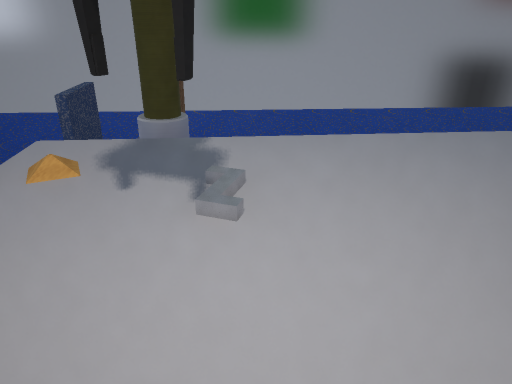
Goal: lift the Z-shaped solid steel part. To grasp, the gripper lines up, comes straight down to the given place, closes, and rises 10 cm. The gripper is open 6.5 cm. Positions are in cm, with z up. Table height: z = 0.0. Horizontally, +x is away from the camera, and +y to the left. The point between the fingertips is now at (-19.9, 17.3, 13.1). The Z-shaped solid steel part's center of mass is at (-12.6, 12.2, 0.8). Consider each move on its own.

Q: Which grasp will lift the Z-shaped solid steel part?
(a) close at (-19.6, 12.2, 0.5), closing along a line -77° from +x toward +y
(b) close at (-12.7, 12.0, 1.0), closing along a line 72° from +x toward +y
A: (b)

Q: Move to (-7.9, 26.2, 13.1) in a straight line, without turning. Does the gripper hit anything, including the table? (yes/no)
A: no

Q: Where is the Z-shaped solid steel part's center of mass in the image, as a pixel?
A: (222, 190)

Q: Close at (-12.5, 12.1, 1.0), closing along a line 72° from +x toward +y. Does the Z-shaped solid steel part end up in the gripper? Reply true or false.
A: true

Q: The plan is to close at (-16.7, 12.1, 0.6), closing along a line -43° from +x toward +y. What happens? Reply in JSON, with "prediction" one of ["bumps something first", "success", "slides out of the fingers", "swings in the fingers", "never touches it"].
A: {"prediction": "success"}

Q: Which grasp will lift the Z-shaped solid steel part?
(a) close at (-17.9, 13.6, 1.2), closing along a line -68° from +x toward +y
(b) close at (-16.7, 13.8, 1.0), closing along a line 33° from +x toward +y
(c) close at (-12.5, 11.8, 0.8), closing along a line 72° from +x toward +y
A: (c)
